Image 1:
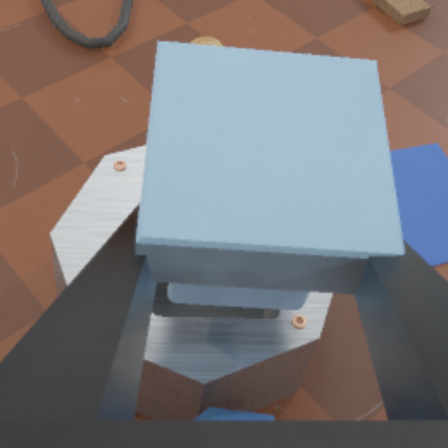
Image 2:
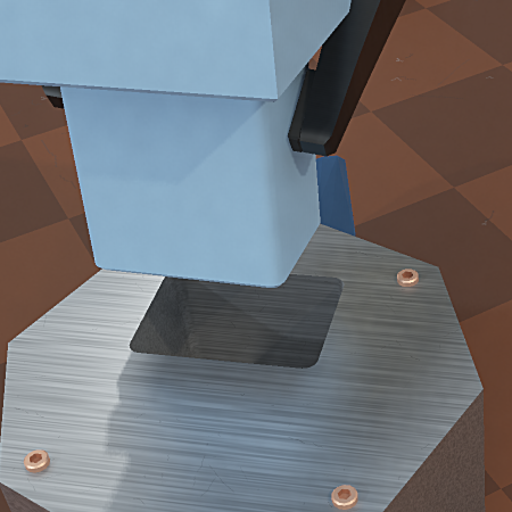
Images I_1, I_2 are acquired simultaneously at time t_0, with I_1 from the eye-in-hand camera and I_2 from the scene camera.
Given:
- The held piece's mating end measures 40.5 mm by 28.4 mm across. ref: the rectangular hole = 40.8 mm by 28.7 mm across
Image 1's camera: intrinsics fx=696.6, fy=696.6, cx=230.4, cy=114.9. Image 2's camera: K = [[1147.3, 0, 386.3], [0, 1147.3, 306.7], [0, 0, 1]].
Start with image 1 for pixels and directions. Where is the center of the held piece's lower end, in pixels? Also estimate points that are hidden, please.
(236, 263)
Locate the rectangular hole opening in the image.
(215, 277)
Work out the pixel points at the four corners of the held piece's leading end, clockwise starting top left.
(176, 221), (296, 229), (299, 308), (171, 300)
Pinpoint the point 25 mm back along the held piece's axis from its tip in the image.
(247, 224)
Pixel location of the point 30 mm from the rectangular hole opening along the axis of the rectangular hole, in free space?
(225, 221)
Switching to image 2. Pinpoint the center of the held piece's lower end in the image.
(211, 246)
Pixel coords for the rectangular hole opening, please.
(238, 313)
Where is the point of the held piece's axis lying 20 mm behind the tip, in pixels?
(199, 159)
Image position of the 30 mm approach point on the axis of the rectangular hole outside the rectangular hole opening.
(215, 200)
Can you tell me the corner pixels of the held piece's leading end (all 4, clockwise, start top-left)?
(152, 208), (316, 224), (277, 288), (99, 269)
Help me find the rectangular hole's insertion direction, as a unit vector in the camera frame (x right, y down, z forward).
[0.07, 0.75, 0.66]
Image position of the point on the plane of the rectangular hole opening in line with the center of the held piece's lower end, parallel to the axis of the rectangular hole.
(222, 299)
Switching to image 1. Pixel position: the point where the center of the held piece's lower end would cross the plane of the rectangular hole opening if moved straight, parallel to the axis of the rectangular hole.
(231, 289)
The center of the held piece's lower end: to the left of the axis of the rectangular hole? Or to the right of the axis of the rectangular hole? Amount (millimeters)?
5.8 mm right
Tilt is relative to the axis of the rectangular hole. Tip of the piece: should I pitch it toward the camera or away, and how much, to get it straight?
Toward, 8°
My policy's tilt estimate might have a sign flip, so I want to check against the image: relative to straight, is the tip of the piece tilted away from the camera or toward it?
The tip is tilted away from the camera.
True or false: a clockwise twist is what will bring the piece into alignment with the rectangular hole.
False
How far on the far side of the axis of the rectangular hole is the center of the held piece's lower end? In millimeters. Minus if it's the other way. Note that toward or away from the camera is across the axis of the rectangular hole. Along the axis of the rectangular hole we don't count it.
-3.1
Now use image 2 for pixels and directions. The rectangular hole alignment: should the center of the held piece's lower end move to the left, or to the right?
Right
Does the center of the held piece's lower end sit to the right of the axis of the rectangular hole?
No
